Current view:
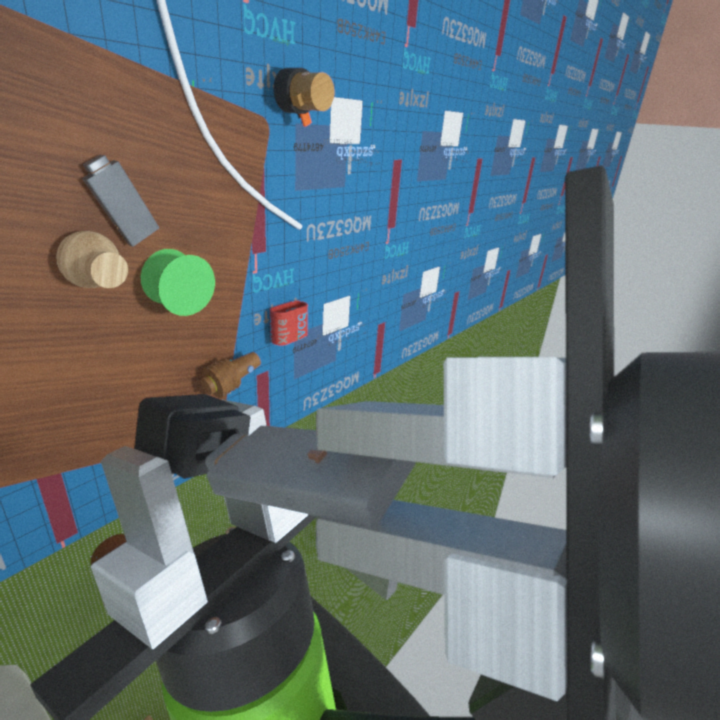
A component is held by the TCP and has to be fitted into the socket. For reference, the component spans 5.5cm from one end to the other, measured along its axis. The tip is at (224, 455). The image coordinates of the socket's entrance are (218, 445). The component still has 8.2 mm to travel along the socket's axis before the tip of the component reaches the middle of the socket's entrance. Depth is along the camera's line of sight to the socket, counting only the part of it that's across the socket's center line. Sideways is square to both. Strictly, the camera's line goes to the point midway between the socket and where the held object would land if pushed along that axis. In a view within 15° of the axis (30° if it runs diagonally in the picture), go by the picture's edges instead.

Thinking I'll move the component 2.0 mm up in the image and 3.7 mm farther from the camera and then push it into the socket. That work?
No. Swing the component's tail end 11° down in the image, pivoting on its tip. Twist it 27° clockwise, as seen from its tail end. Then make that move, and guide it straight in.
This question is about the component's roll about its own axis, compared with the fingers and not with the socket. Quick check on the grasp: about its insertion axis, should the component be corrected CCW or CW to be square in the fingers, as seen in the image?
CW
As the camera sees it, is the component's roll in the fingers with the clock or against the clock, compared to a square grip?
against the clock
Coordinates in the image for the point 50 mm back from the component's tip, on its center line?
(374, 478)
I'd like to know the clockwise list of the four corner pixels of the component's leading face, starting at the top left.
(203, 459), (235, 432), (243, 452), (213, 479)
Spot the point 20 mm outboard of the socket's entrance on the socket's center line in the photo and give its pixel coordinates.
(263, 465)
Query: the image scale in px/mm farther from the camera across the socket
2.4
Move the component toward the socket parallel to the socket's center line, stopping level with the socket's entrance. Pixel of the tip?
(206, 447)
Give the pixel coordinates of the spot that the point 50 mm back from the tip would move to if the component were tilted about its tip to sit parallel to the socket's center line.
(364, 521)
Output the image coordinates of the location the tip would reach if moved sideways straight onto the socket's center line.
(236, 453)
